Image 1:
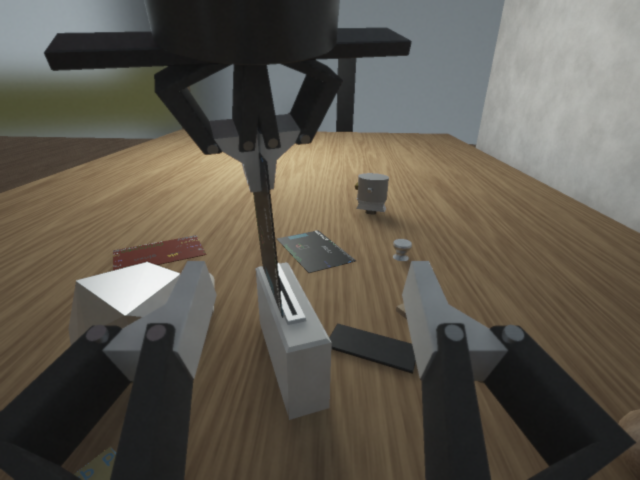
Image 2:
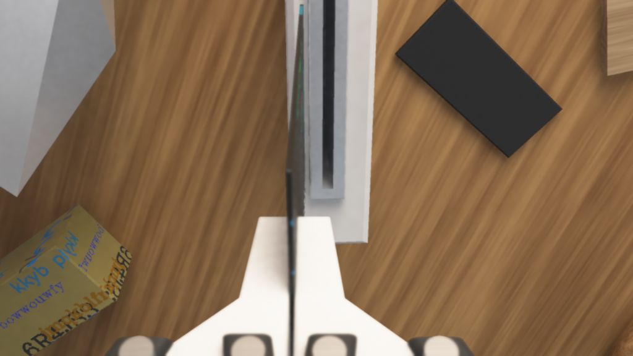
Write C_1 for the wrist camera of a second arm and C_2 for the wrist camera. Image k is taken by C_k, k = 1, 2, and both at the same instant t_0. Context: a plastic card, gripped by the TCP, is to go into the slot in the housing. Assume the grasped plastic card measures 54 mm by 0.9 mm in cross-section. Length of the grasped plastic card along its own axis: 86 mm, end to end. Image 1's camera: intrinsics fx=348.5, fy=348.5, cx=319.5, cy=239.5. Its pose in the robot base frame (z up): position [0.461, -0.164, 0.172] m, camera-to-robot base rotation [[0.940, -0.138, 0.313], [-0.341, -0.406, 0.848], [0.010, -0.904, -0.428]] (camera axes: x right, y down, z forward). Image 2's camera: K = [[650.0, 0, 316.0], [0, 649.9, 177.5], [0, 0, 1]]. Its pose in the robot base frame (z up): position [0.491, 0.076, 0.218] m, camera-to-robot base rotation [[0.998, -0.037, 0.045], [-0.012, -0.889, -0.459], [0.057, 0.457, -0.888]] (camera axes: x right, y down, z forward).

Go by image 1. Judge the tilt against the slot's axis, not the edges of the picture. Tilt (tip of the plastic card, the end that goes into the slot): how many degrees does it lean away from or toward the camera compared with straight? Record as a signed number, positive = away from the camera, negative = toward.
2.9°
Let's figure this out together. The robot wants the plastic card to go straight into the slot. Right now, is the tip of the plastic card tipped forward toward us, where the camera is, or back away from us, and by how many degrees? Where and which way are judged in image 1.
Back away from us, 2.9 degrees.
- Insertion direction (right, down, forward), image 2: [-0.06, -0.46, 0.89]
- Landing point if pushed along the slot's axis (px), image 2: (302, 102)
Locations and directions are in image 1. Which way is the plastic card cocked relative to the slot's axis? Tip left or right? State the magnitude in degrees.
Right, 2.7 degrees
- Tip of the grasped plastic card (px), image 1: (272, 290)
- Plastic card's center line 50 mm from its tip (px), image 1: (263, 214)
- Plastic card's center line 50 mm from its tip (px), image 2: (298, 201)
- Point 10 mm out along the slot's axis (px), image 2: (331, 110)
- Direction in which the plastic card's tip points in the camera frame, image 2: [0.00, -0.49, 0.87]
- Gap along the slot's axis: 1 mm
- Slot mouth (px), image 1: (282, 288)
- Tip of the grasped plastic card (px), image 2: (302, 104)
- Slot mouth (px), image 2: (328, 97)
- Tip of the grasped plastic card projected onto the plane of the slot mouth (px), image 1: (272, 291)
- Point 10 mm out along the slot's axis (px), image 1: (282, 274)
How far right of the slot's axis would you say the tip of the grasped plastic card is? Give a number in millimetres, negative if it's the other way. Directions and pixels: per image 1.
-7
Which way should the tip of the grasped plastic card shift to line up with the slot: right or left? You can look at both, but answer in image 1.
Right
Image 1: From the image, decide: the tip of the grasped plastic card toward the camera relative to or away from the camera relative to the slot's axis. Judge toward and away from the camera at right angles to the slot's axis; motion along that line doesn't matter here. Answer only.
Toward
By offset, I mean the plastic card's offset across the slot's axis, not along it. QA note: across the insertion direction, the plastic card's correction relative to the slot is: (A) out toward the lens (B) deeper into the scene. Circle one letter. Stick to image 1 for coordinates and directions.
B
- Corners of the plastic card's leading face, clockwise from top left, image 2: (299, 9), (303, 9), (305, 186), (302, 186)
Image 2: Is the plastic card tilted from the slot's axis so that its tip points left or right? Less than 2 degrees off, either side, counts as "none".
Right
